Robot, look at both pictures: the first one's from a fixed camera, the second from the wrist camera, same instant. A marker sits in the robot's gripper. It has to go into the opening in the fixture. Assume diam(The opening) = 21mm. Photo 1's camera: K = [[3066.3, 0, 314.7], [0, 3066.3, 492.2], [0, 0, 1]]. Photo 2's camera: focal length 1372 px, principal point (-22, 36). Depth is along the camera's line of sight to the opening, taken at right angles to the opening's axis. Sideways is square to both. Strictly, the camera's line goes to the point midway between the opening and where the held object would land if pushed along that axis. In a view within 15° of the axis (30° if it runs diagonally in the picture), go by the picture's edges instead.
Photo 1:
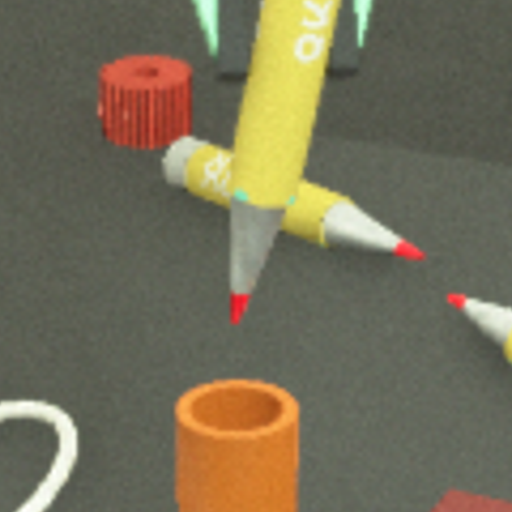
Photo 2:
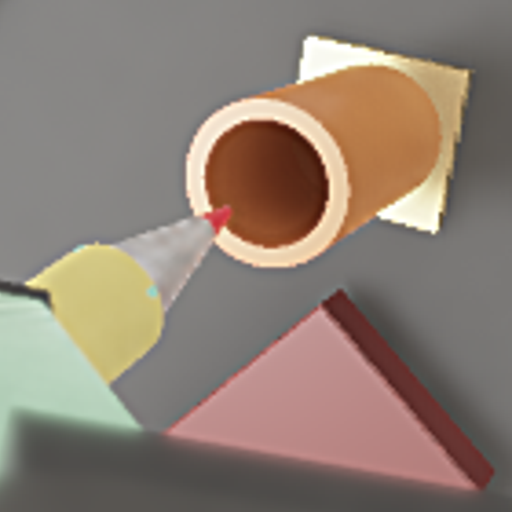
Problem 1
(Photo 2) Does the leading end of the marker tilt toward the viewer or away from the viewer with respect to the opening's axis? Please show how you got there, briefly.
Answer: If it were straight, the marker would be seen about 26° from end-on
It's seen about 35° from end-on
Its back end leans 35 - 26 = 9° away from the viewer, so its leading end points toward the viewer
=> toward

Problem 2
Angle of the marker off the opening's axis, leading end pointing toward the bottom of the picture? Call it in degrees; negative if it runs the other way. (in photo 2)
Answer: -6

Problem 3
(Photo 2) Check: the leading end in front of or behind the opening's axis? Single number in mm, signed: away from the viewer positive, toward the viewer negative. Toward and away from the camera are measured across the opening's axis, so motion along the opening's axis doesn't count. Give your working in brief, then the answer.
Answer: Photo 2: leading end at (226, 211), opening at (264, 183)
Photo 1: leading end at (234, 322), opening at (236, 408)
Let g be the gap along the axis, d the offset away from photo 2's camera, and s the offset downward in photo 2
s ≈ 1.3 mm
In photo 2 it looks 6.7 mm out along the axis: 0.4 g + 0.92 d - 0.01 s = 6.7
In photo 1 it looks 19.0 mm out along the axis: 0.88 g - 0.31 d + 0.37 s = 19.0
Solving: g = 20.5 mm, d = -1.6 mm
=> -1.6

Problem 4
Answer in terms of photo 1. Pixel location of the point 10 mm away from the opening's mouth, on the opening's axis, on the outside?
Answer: (236, 369)

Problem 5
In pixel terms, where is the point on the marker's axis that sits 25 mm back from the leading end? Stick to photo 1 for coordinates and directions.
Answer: (255, 222)

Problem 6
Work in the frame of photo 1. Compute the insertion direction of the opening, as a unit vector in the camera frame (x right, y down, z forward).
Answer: [0.00, 0.87, 0.50]

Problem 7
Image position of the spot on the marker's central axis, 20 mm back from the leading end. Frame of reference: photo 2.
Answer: (158, 263)

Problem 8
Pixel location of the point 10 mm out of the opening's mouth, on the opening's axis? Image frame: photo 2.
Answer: (241, 194)

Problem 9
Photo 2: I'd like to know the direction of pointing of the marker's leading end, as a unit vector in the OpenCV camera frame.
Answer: [0.60, -0.25, 0.76]

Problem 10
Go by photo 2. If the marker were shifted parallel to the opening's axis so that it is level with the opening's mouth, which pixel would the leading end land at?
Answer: (277, 186)

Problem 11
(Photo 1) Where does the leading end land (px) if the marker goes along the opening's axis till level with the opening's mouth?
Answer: (235, 404)
